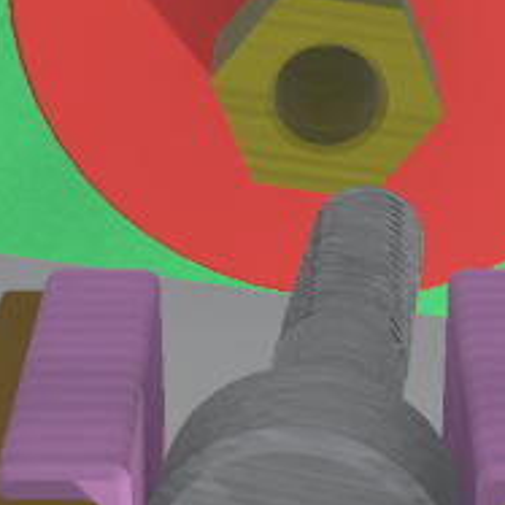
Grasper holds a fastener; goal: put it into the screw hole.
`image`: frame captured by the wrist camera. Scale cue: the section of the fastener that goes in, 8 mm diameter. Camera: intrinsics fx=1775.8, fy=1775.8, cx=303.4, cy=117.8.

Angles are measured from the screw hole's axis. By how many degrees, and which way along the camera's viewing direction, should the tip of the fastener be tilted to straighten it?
3° toward the camera
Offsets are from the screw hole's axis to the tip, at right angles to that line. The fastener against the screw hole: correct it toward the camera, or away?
toward the camera
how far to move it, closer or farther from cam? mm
closer, 3.7 mm
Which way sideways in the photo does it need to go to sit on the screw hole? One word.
left
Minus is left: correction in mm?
-2.4 mm
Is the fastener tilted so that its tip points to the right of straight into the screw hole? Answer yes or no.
yes
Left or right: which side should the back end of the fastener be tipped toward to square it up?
Right
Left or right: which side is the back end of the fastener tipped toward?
Left
